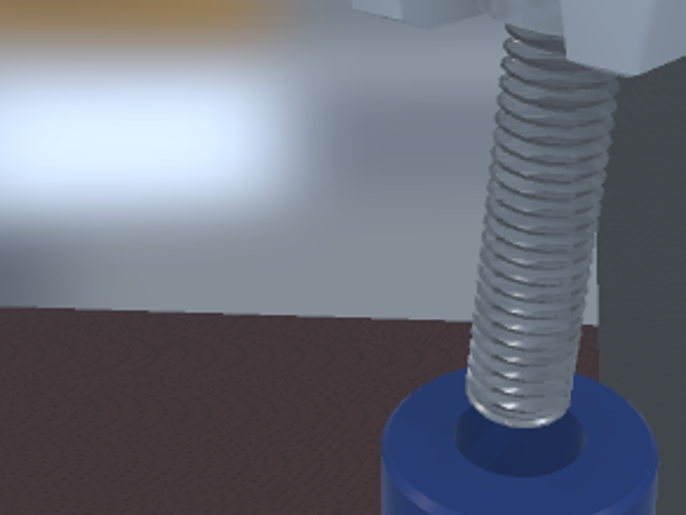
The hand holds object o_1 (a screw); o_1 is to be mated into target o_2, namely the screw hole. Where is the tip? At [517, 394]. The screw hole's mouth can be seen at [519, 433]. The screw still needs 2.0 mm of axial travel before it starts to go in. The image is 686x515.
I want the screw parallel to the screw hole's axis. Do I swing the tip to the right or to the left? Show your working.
Tip at [517, 394]
20 mm back along its center line: [562, 53]
If it were straight, that would be at [527, 42]
The difference has a component of 35.4 px to the right
At about 20.28 px/mm, that's 35.4 / 20.28 = 1.7 mm
Its rear end leans asin(1.7 / 20) = 5° that way, so its tip points to the left
Answer: right

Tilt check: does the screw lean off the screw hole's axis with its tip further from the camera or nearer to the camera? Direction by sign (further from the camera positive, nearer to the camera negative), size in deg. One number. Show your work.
If it were straight, the screw would be seen about 57° from end-on
It's seen about 53° from end-on
Its rear end leans 57 - 53 = 4° nearer to the camera, so its tip points further from the camera
Answer: 4
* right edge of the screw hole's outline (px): [585, 437]
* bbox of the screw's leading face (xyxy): [466, 362, 569, 430]
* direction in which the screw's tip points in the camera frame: [-0.10, 0.94, 0.33]
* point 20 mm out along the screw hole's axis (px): [529, 85]
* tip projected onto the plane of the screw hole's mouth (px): [516, 426]
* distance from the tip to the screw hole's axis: 0.7 mm
